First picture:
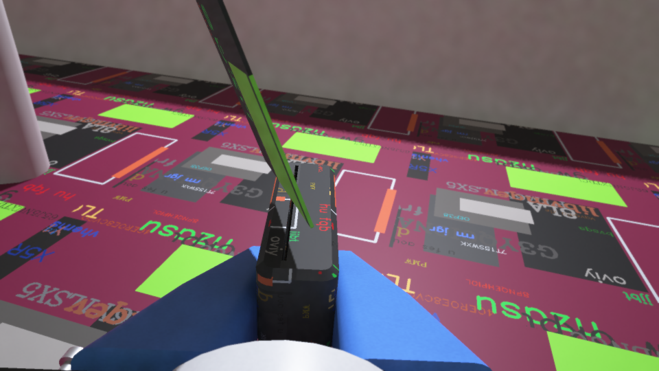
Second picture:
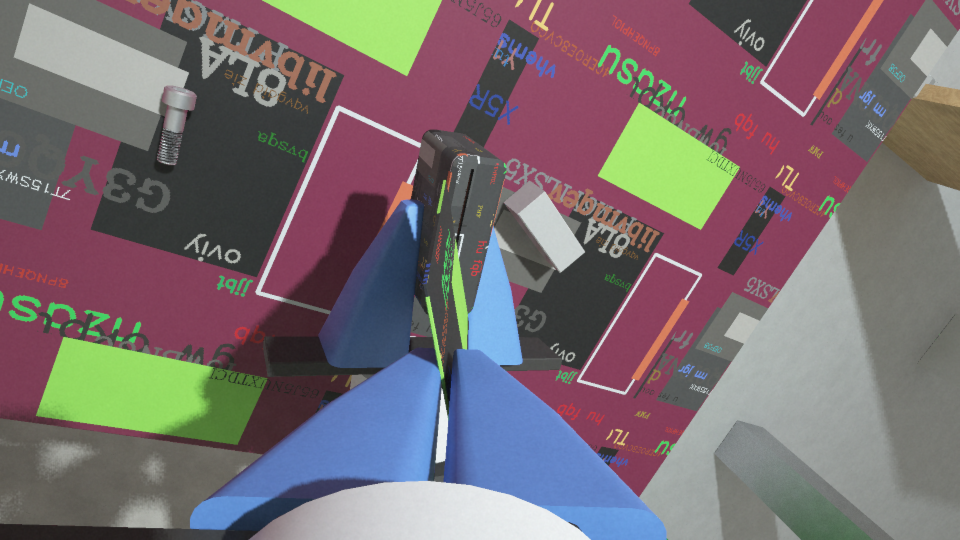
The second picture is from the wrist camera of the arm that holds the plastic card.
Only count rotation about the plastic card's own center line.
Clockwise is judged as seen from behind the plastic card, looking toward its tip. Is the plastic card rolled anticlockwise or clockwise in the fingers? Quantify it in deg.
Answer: 10 degrees anticlockwise
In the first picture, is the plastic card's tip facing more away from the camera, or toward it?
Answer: away
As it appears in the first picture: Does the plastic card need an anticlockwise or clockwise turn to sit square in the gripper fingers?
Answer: clockwise
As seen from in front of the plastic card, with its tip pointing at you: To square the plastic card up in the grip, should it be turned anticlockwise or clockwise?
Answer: anticlockwise
